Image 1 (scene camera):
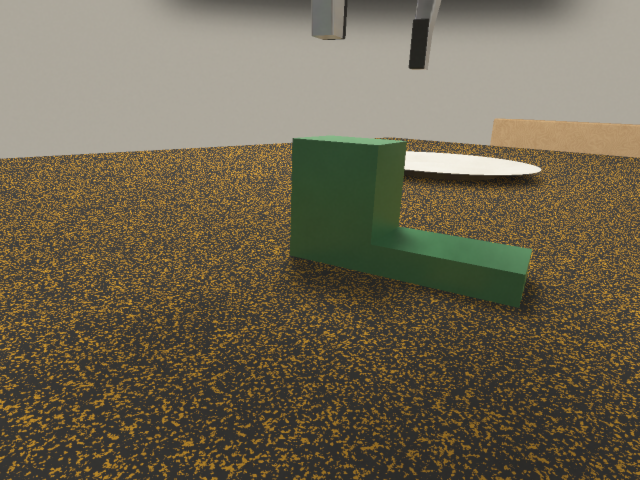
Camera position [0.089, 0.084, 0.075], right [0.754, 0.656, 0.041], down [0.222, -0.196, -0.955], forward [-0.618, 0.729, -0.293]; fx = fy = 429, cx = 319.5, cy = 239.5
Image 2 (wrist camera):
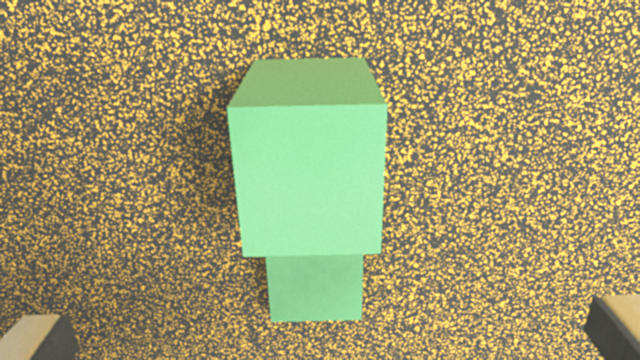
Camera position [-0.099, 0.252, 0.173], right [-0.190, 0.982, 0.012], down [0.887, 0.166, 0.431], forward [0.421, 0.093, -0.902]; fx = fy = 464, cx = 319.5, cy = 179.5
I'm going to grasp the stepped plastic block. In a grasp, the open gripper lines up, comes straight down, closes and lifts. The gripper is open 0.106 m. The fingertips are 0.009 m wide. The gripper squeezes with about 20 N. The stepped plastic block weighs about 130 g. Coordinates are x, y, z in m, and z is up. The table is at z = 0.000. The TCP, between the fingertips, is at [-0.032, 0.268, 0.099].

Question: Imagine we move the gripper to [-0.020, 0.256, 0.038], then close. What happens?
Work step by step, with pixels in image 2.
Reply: Open fingertips: [123, 220] and [439, 209]
Their height above the table: 0.038 m
Way in: clear.
The fingers overlap it by 0.022 m from their tips.
Width at the pads: 0.039 m
Once gripped, the pads press on it head-on.
Weight: about 130 g
Center of mass: [311, 178], 0.007 m horizontally from the middle of where it's gripped
The pads can hold that.
Answer: It's held firmly, and lifts cleanly.

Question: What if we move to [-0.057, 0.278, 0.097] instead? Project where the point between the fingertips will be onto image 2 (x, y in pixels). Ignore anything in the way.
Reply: [405, 225]

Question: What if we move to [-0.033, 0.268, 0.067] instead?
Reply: [326, 237]

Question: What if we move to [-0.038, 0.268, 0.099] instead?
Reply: [336, 299]
